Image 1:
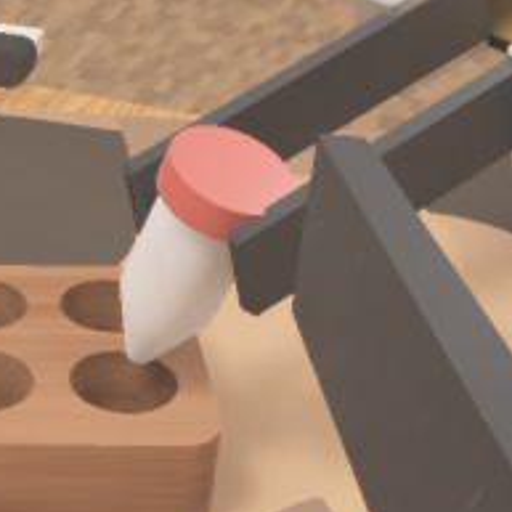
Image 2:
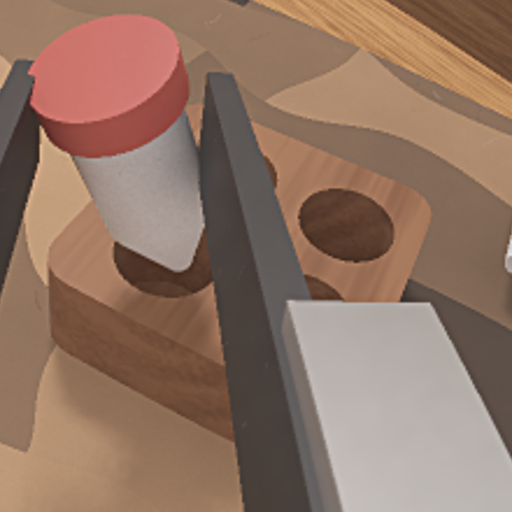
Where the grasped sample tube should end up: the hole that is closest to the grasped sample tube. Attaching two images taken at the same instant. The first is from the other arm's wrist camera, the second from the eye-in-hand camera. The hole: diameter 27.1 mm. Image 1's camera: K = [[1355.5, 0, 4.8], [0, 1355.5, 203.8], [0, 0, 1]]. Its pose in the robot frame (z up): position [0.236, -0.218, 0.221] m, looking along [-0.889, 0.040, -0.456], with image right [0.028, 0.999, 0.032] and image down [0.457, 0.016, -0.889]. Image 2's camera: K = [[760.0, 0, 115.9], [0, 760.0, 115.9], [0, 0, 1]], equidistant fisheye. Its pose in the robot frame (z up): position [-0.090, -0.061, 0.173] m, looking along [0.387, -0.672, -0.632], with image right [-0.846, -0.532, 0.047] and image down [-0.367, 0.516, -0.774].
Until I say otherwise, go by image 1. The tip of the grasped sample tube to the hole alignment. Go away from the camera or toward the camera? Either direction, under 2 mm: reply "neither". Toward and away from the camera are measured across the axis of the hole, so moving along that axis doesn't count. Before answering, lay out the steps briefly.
Image 1: tip at [137, 354], hole at [123, 381]
Image 2: tip at [179, 260], hole at [167, 254]
Let g be the gap along the axis, d the offset away from image 1's camera, and s the offset to the right in image 1
s ≈ 2.9 mm
In image 1 it looks 6.8 mm out along the axis: 0.83 g + 0.56 d = 6.8
In image 2 it looks -1.1 mm out along the axis: 0.65 g - 0.4 d - 0.64 s = -1.1
Solving: g = 4.5 mm, d = 5.4 mm
Answer: Toward
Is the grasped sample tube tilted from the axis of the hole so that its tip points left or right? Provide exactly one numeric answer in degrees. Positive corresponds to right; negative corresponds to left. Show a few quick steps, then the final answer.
Tip at [137, 354]
50 mm back along its center line: [211, 210]
If it were straight, that would be at [154, 173]
The difference has a component of 59.4 px right
At about 4.41 px/mm, that's 59.4 / 4.41 = 13.5 mm
Its top leans asin(13.5 / 50) = 16° that way, so its tip points left
Answer: -16
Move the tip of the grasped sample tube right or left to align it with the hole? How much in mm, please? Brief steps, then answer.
Tip at [137, 354], hole at [123, 381]
Gap along the axis ≈ 4.5 mm
Pushed straight in, it lands at [136, 369]
Its miss has a component of 11.8 px right
Scale that way ≈ 4.05 px/mm
Offset = 11.8 / 4.05 = 2.9 mm
Answer: Left, 2.9 mm
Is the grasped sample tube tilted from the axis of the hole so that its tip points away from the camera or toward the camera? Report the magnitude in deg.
Away, 12 deg
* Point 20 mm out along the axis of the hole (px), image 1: [129, 311]
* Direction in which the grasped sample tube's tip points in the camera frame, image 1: [-0.27, 0.72, 0.64]
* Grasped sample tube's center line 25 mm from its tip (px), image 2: [153, 195]
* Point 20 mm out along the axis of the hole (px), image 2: [175, 197]
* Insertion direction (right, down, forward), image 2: [-0.05, 0.77, 0.63]
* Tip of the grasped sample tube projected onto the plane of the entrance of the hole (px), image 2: [177, 272]
